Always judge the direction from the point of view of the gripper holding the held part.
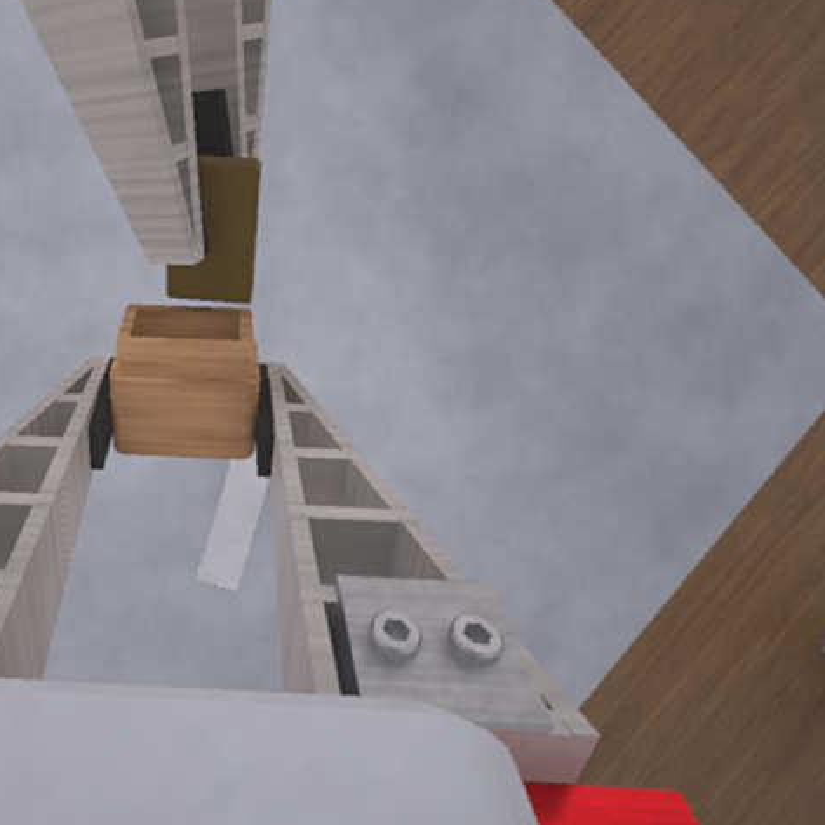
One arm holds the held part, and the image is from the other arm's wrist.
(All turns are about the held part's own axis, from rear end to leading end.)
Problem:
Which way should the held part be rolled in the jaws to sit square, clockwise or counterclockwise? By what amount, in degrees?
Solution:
23° clockwise
